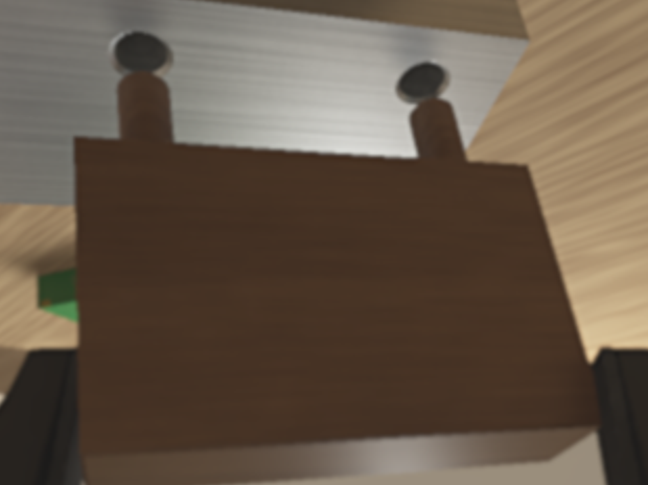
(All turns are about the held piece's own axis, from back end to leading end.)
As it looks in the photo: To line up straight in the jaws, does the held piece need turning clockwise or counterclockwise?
Counterclockwise
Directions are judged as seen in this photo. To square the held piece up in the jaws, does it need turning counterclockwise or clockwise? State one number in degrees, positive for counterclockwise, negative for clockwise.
15
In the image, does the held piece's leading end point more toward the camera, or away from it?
Away
